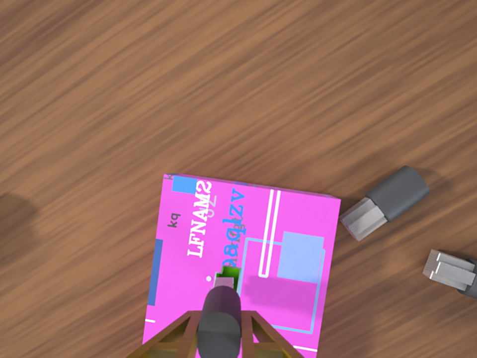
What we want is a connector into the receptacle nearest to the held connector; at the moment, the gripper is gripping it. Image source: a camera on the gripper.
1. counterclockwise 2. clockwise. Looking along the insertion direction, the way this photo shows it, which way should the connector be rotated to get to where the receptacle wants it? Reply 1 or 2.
2
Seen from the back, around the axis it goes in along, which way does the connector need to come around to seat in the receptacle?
Clockwise
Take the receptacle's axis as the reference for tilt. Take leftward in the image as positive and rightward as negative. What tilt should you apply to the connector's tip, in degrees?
-4°
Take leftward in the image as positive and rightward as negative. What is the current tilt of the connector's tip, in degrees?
4°
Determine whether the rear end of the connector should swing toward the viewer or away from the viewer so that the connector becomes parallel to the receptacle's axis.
away
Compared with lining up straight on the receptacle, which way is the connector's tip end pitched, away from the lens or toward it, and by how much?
Away from the lens, 4°
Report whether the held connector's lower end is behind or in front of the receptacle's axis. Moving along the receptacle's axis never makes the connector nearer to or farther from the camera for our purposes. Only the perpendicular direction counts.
behind
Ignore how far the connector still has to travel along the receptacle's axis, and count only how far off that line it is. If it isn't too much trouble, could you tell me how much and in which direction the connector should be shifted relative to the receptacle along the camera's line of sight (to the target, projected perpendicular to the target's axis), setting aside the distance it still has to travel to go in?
1.4 mm toward the camera
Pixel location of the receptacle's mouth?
(229, 281)
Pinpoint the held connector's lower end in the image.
(224, 292)
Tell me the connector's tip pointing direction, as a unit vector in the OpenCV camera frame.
[0.00, 0.00, 1.00]
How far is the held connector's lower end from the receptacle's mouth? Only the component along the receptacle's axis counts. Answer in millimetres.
8.0 mm
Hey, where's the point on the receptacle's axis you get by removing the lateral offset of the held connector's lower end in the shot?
(227, 289)
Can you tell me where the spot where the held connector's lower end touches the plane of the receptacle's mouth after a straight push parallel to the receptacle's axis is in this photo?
(227, 284)
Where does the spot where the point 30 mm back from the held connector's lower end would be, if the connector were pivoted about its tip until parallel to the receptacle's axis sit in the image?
(212, 334)
